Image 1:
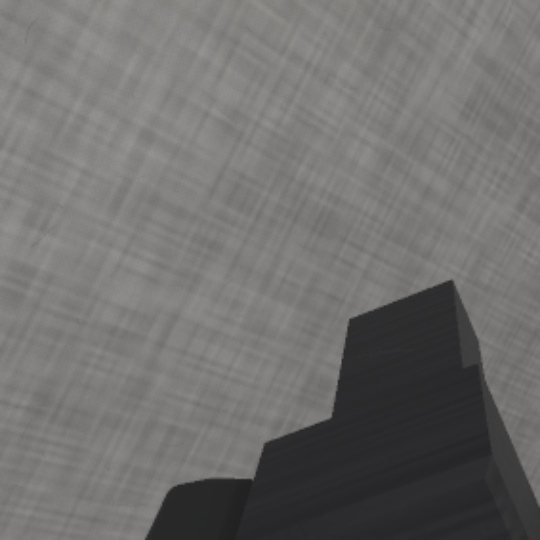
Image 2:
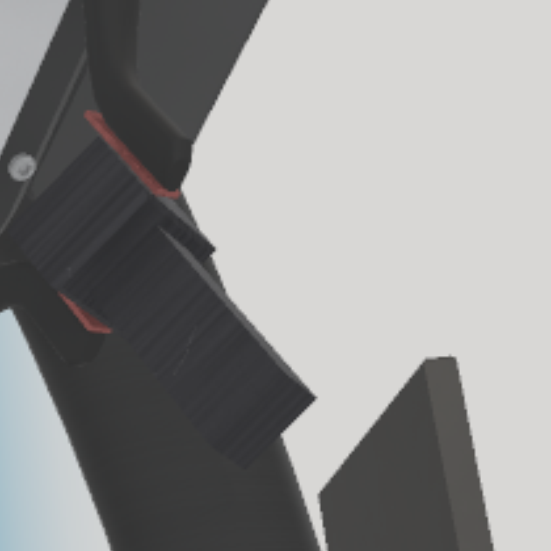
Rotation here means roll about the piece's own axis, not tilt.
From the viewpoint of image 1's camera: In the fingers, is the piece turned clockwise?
no
